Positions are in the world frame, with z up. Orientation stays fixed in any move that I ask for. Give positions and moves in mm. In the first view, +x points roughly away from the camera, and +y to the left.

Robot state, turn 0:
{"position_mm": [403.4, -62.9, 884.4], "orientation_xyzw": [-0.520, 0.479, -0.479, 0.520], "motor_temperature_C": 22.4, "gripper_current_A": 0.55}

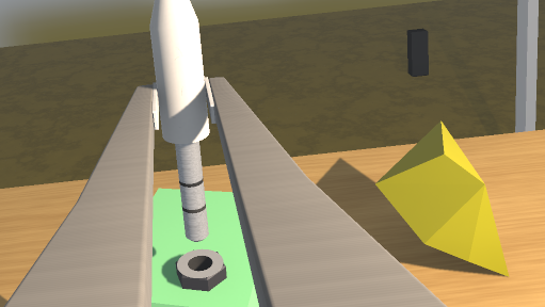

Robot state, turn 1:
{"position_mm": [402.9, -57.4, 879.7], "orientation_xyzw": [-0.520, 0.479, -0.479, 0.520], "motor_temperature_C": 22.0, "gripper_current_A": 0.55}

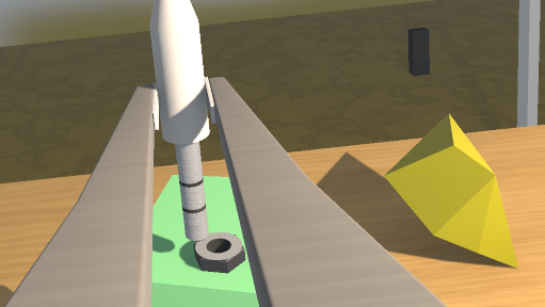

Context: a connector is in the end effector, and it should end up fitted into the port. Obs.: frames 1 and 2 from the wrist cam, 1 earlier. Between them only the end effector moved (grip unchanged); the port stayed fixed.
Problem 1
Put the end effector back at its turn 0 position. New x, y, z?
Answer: [403.4, -62.9, 884.4]
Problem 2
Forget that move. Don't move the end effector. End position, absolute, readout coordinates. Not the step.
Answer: [402.9, -57.4, 879.7]
